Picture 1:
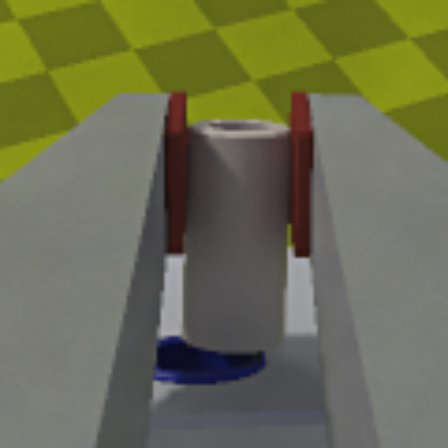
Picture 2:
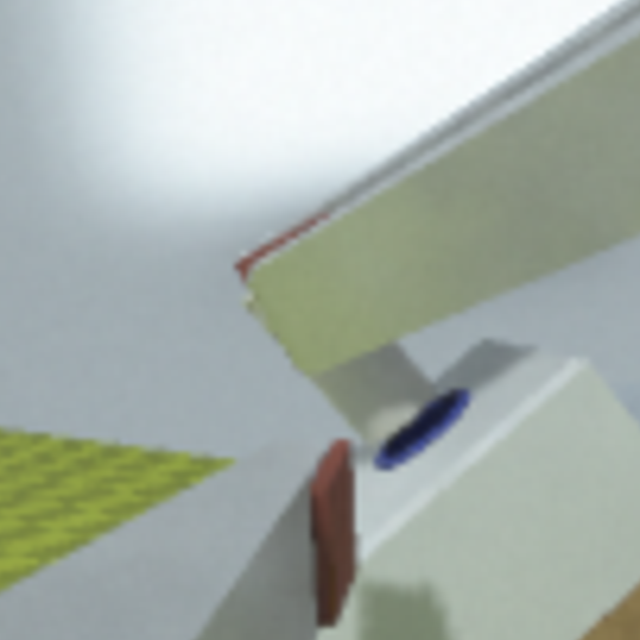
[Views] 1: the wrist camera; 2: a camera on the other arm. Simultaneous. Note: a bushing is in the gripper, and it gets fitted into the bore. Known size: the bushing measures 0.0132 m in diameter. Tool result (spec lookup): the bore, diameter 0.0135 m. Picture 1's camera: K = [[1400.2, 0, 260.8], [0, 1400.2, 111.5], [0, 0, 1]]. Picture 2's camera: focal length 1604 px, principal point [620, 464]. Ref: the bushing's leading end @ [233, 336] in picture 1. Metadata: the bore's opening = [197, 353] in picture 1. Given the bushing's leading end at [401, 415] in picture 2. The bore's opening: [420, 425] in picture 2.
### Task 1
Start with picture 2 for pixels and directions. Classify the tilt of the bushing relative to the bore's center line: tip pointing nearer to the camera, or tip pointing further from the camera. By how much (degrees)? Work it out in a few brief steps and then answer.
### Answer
If it were straight, the bushing would be seen about 77° from end-on
It's seen about 79° from end-on
Its tail end leans 79 - 77 = 2° further from the camera, so its tip points nearer to the camera
Answer: Nearer, 2 degrees

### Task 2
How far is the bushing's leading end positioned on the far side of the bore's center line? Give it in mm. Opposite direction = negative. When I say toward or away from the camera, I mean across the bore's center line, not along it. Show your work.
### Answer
Picture 2: tip at [401, 415], bore at [420, 425]
Picture 1: tip at [233, 336], bore at [197, 353]
Let g be the gap along the axis, d the offset away from picture 2's camera, and s the offset to the right in picture 2
s ≈ -1.2 mm
In picture 2 it looks 2.9 mm out along the axis: 0.97 g + 0.23 d = 2.9
In picture 1 it looks 4.6 mm across the axis (right is positive): 1.0 d - 0.04 s = 4.6
Solving: g = 1.9 mm, d = 4.6 mm
Answer: 4.6

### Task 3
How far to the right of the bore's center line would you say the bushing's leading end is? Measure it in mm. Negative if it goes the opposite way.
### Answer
-1.2

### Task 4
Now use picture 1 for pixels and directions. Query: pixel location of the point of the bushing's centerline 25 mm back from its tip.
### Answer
[240, 144]

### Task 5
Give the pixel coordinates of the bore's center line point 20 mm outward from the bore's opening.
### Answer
[196, 200]

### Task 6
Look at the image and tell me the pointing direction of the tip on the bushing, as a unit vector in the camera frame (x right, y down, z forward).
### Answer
[-0.04, 0.99, 0.14]

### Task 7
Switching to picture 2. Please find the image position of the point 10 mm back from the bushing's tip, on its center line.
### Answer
[357, 364]

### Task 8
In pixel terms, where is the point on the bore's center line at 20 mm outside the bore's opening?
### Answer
[330, 320]

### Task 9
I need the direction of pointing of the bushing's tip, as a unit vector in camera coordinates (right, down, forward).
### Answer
[0.60, 0.74, 0.29]

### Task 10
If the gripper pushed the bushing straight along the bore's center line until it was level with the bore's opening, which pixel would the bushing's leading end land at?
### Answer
[409, 425]

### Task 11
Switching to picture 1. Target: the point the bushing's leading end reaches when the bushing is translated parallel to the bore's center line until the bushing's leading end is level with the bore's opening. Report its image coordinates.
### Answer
[233, 350]
